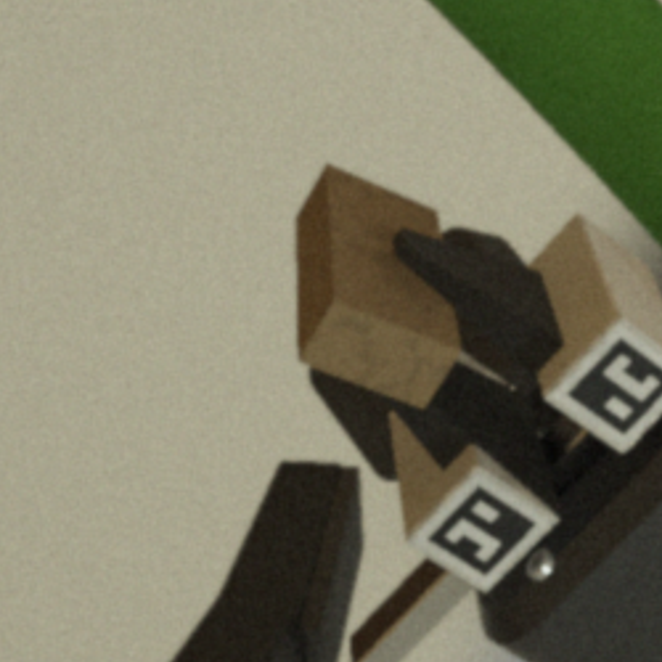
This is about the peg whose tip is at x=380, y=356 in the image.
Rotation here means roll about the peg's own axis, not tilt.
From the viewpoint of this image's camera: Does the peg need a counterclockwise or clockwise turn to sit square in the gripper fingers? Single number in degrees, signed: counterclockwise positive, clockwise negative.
-12

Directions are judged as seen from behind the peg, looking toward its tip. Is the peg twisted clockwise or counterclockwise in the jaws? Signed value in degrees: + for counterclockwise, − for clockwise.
-12
